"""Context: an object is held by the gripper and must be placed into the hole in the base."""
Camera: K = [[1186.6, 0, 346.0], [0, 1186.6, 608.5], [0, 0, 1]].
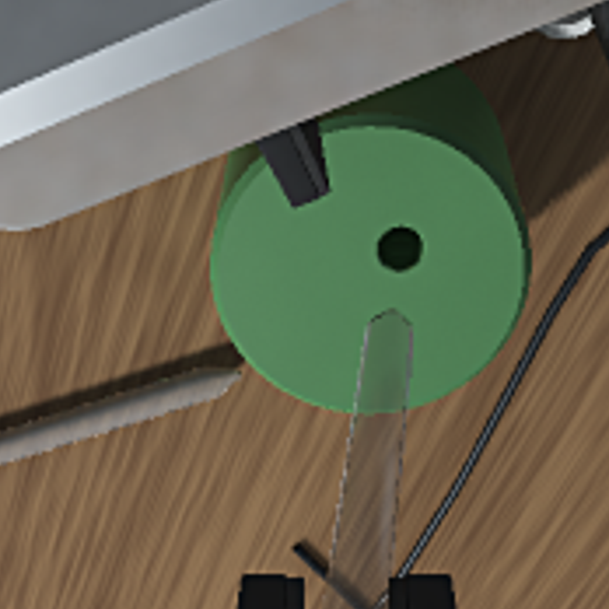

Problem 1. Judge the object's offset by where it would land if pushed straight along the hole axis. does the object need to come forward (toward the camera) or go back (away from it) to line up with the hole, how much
back, 4 mm
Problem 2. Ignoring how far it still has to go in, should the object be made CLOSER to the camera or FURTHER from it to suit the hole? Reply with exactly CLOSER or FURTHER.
FURTHER
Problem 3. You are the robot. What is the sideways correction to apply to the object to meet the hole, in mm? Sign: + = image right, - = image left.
+2 mm
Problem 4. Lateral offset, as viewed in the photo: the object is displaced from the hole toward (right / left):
Left
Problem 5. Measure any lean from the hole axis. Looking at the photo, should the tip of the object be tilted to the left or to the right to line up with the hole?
To the left.
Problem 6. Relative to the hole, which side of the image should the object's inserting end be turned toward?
Left
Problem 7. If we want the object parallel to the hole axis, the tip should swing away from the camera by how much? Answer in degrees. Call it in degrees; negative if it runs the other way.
-1
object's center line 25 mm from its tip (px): [382, 392]
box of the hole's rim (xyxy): [377, 227, 423, 270]
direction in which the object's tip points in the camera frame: [0.09, -0.66, 0.74]
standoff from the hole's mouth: 32 mm
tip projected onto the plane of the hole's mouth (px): [387, 231]
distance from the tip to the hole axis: 5 mm
